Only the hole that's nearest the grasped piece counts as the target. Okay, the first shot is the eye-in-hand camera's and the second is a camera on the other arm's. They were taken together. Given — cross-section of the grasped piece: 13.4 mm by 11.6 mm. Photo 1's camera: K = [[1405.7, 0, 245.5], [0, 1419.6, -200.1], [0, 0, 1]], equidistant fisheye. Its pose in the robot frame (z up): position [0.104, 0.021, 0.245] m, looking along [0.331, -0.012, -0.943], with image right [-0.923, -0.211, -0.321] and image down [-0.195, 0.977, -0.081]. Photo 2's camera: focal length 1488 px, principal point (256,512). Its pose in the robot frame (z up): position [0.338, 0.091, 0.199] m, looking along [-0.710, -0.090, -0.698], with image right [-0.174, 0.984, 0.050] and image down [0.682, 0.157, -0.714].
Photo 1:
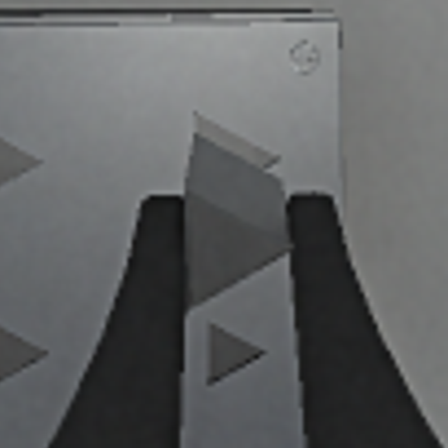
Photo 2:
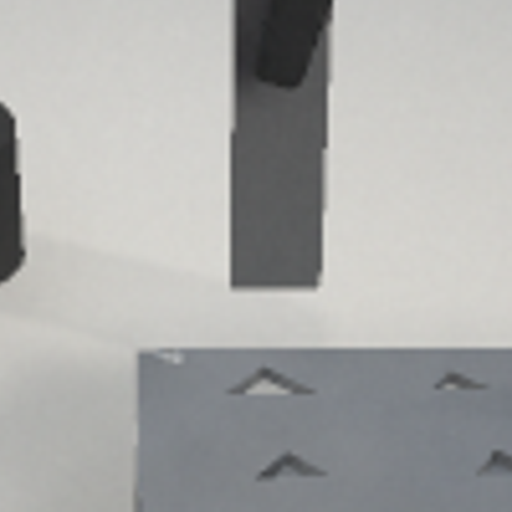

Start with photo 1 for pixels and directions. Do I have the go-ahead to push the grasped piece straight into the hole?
Yes. It's lined up and straight, so guide it straight in.
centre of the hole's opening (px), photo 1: (224,160)
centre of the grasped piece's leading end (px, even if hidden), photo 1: (224,180)
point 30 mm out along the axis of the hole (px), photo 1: (223,199)
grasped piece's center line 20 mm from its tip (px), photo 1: (223,208)
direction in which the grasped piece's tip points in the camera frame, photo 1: [-0.01, 0.10, 1.00]
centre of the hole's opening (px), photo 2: (269,384)
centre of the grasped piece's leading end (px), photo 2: (272,283)
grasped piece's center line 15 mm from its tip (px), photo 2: (275,182)
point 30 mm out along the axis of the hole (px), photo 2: (274,188)
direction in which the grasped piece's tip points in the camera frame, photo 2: [-0.02, 0.91, 0.42]
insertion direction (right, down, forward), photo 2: [-0.02, 0.91, 0.42]
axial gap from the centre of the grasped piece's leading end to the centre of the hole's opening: 15.9 mm
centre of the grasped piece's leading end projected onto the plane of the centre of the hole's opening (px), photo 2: (269,384)
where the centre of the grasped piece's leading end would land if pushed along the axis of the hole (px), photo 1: (224,161)
